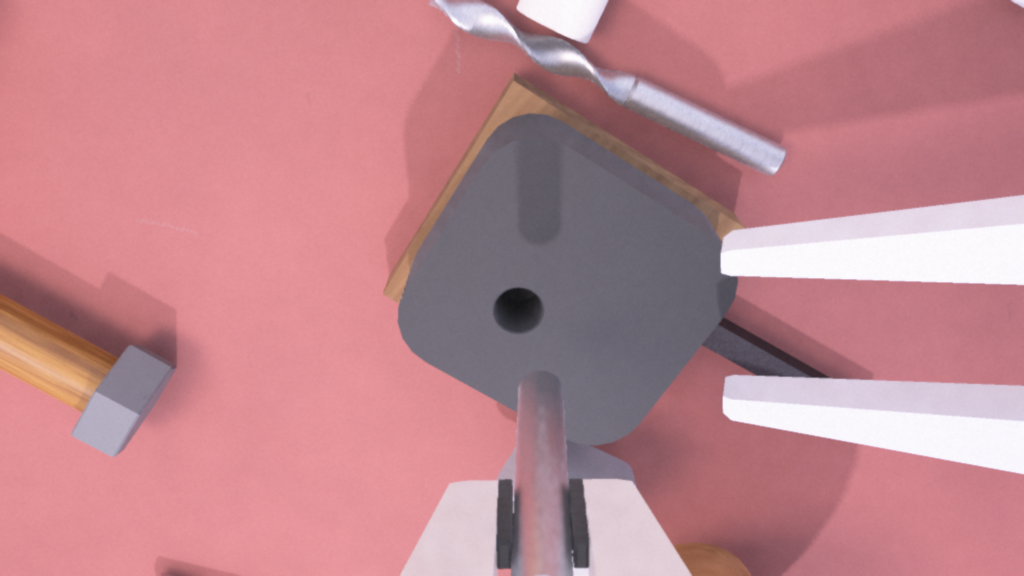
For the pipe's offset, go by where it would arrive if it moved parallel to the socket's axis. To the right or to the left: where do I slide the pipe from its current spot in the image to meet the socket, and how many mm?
To the left, 4.2 mm
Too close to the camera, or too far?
Too far.
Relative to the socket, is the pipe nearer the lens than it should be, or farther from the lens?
Farther
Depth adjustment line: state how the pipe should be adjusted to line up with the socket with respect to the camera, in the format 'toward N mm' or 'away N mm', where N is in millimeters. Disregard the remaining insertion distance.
toward 4.8 mm
